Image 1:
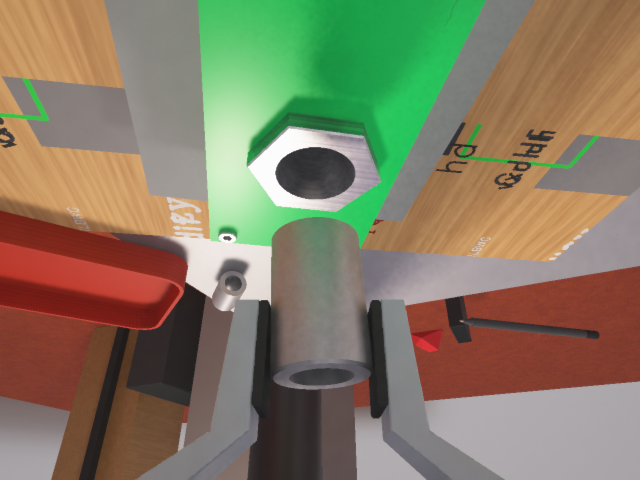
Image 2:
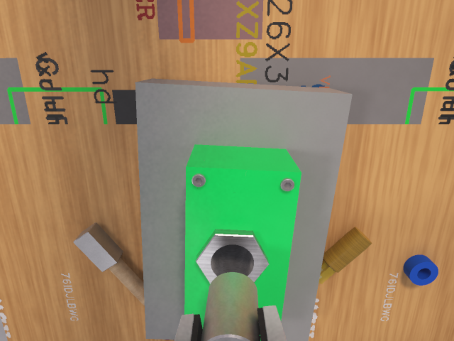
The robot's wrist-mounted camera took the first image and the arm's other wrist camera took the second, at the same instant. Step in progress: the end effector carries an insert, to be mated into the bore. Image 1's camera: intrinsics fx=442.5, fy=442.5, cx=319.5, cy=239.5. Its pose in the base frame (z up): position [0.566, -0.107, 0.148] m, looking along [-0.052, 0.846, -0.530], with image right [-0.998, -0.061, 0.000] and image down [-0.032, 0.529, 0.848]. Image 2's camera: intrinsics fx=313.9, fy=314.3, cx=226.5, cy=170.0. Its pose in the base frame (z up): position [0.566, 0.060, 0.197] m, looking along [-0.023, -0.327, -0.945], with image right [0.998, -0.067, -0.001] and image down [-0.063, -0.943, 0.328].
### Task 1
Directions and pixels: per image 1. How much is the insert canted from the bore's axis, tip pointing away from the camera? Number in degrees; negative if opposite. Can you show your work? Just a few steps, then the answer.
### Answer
Tip at x=315, y=241
20 mm back along its center line: x=319, y=329
If it were straight, that would be at x=314, y=329
The difference has a component of 0.1 px away from the camera
At about 1.84 px/mm, that's 0.1 / 1.84 = 0.1 mm
Its rear end leans asin(0.1 / 20) = 0° that way
So: 0
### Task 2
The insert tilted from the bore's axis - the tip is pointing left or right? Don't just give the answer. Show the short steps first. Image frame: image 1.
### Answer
Tip at x=315, y=241
20 mm back along its center line: x=319, y=329
If it were straight, that would be at x=314, y=329
The difference has a component of 5.0 px right
At about 5.13 px/mm, that's 5.0 / 5.13 = 1.0 mm
Its rear end leans asin(1.0 / 20) = 3° that way, so its tip points left
So: Left
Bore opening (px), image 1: x=315, y=175
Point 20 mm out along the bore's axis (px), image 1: x=314, y=246
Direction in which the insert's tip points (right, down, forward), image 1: [-0.05, -0.85, 0.53]
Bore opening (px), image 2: x=232, y=263
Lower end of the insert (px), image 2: x=232, y=292
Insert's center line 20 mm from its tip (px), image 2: x=231, y=334
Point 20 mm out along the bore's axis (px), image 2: x=233, y=294
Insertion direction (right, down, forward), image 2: [0.00, -0.33, 0.94]
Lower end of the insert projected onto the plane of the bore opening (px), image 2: x=232, y=263
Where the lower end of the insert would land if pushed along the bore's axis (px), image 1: x=315, y=175
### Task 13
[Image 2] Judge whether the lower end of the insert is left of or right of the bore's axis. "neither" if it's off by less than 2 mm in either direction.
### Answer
neither
